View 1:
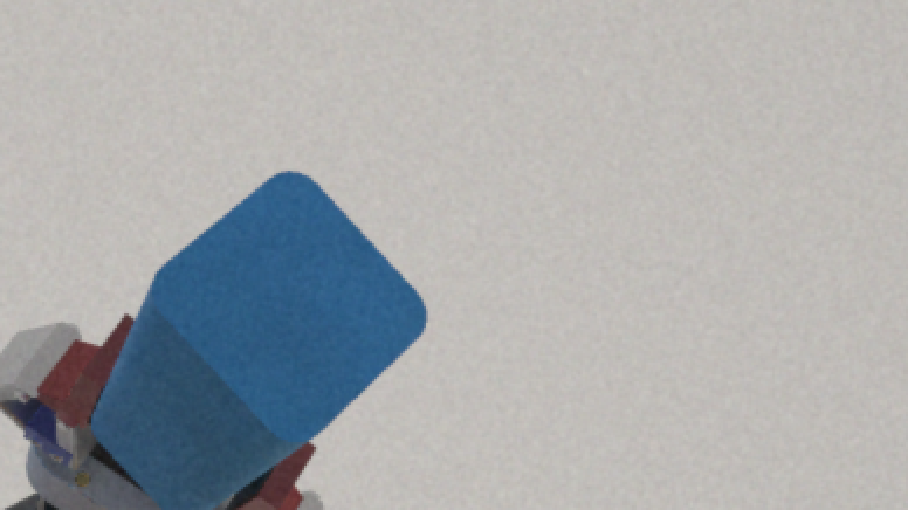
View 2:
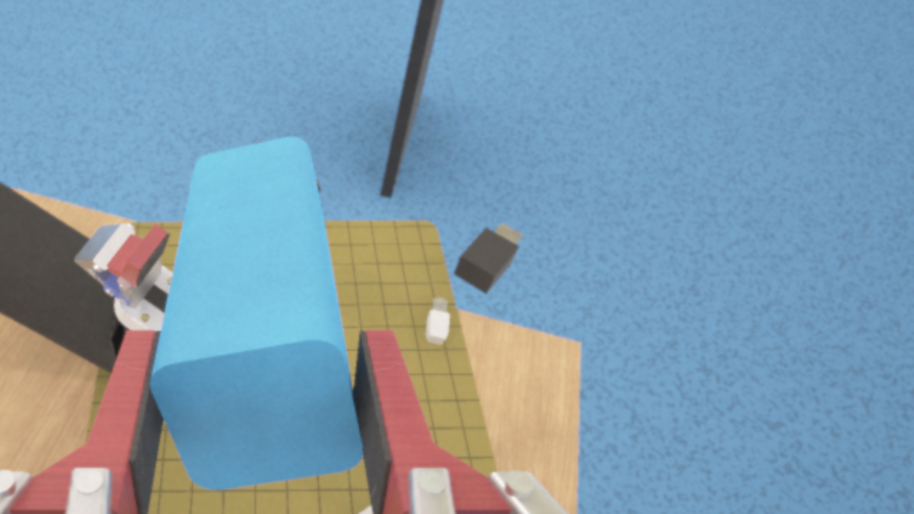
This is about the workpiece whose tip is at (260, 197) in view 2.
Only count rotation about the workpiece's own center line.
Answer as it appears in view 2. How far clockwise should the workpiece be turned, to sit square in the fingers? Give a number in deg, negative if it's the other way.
12.9
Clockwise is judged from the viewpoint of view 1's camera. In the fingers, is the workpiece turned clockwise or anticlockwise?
Clockwise
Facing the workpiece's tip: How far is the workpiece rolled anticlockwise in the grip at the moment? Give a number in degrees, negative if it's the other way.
-12.9
